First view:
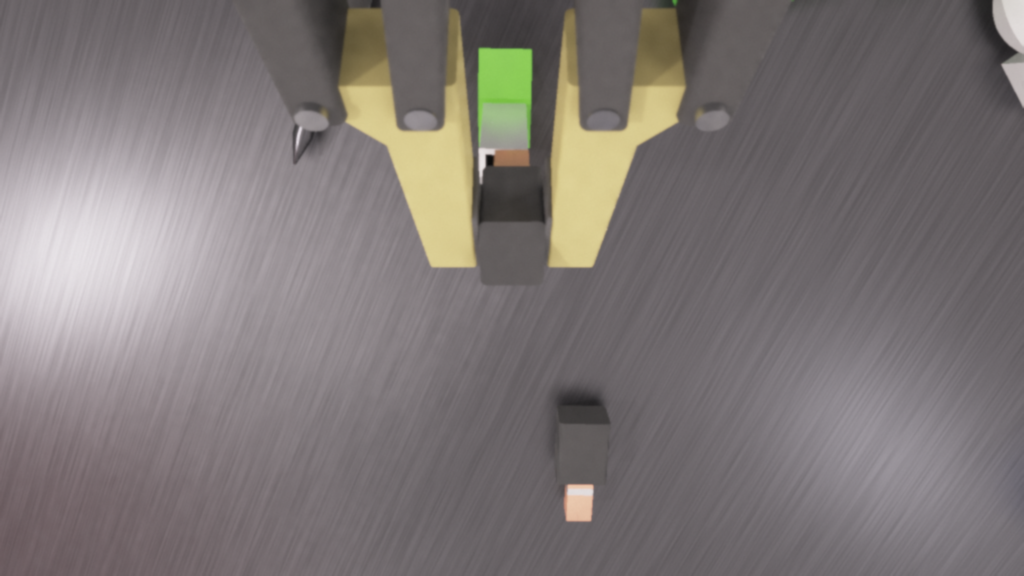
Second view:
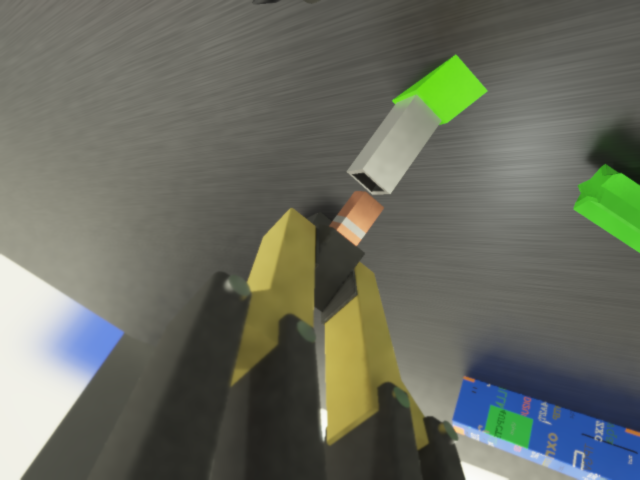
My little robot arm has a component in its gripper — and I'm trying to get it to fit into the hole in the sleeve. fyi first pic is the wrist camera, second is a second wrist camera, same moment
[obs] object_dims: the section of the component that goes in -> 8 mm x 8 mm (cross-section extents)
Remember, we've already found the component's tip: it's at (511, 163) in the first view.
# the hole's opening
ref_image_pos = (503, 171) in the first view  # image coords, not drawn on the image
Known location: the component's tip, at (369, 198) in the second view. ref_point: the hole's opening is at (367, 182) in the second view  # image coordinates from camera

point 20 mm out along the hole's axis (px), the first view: (502, 211)
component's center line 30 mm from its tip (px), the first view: (512, 237)
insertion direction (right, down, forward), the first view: [0.00, -0.60, 0.80]
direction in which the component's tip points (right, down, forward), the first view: [0.00, -0.64, 0.77]
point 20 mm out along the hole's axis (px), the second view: (331, 233)
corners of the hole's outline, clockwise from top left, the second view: (351, 174), (363, 172), (384, 191), (371, 191)
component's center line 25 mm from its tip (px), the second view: (321, 264)
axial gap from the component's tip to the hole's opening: 5.0 mm
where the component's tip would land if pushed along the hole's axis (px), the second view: (378, 185)
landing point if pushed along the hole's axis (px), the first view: (511, 154)

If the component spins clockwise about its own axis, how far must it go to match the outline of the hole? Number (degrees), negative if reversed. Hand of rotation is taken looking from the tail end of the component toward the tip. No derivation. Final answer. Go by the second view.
0.9

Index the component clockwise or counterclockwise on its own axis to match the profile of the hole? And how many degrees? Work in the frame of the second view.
clockwise, 0.9°

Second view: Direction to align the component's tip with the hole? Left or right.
left

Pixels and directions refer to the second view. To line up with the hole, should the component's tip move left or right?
left

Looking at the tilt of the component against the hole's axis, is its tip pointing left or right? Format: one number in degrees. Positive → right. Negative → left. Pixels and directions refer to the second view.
1.0

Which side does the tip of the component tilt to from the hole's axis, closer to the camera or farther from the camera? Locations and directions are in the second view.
closer

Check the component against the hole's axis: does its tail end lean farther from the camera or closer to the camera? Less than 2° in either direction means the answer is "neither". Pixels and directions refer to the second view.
farther

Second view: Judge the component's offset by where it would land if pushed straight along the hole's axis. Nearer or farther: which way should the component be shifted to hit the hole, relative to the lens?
Farther

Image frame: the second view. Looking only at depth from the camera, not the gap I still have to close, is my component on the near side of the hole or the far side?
It's on the near side.

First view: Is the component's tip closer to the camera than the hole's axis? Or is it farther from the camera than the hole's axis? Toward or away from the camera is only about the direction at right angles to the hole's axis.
closer

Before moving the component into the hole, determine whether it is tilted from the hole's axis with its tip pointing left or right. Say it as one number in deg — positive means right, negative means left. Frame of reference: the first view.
-0.2
